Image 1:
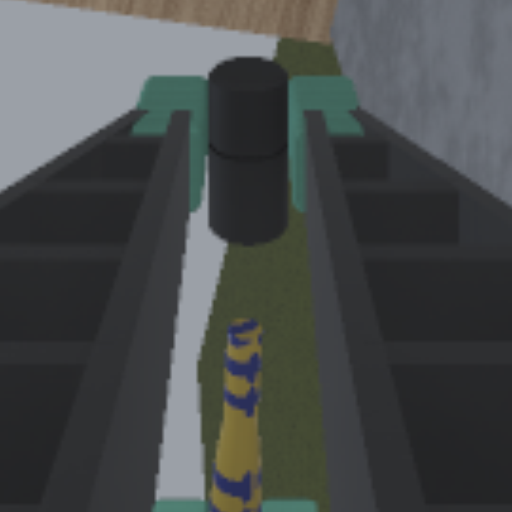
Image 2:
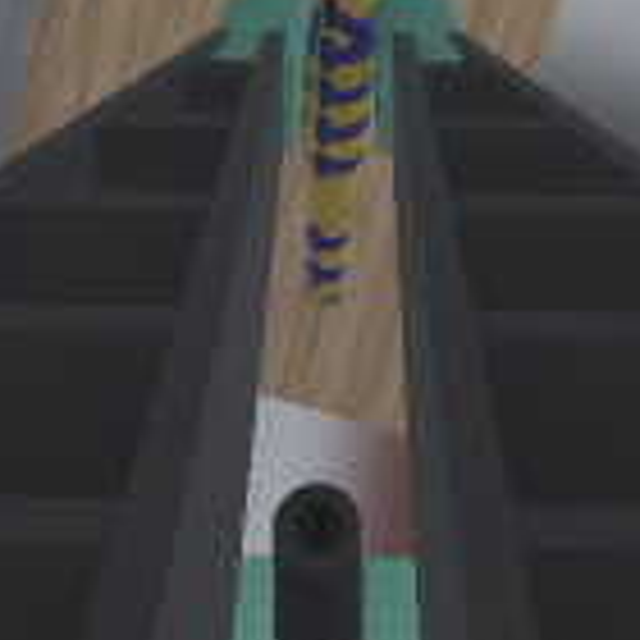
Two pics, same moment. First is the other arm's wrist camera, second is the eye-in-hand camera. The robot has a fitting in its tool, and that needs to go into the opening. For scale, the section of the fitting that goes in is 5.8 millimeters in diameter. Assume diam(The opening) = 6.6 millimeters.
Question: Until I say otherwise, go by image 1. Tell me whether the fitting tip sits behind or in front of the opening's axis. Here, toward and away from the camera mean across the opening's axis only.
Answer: Behind
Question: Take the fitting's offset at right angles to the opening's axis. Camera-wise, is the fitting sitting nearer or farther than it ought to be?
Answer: farther
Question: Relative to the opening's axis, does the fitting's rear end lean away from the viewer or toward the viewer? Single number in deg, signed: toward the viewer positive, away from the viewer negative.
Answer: 0
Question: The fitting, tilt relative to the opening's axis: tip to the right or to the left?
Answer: Right
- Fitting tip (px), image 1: [245, 328]
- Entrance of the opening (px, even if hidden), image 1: [248, 225]
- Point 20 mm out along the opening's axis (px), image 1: [248, 351]
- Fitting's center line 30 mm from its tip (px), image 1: [236, 497]
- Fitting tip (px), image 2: [324, 286]
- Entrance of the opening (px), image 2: [317, 525]
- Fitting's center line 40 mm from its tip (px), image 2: [340, 49]
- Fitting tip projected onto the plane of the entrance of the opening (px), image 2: [325, 419]
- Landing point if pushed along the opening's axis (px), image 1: [245, 177]
